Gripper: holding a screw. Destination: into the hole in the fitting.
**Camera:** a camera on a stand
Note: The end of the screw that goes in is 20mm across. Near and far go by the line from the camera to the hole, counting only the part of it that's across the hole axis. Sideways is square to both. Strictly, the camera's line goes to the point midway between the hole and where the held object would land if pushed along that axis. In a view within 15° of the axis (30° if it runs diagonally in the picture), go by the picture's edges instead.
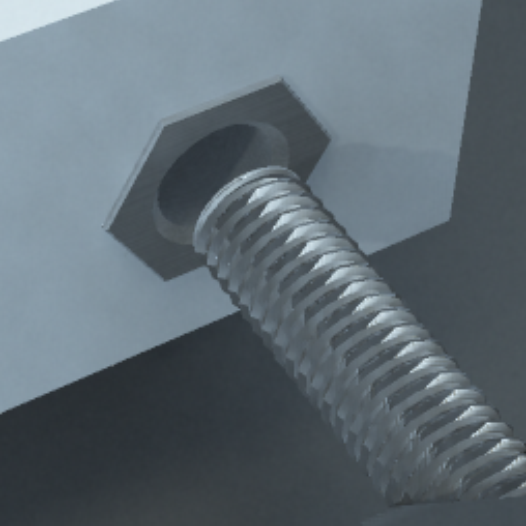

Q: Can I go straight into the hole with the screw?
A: Yes. It's lined up and straight, so slide it straight in.
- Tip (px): (246, 214)
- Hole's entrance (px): (221, 184)
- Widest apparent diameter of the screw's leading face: 119 px
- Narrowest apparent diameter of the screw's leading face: 69 px
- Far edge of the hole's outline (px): (245, 214)
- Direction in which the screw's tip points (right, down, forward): [-0.49, -0.63, 0.60]
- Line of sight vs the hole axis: 53.2°
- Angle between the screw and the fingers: 52.9°
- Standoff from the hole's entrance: 7.3 mm
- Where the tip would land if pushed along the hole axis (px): (222, 184)
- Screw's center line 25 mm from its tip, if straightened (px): (334, 325)
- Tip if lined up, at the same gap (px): (245, 214)
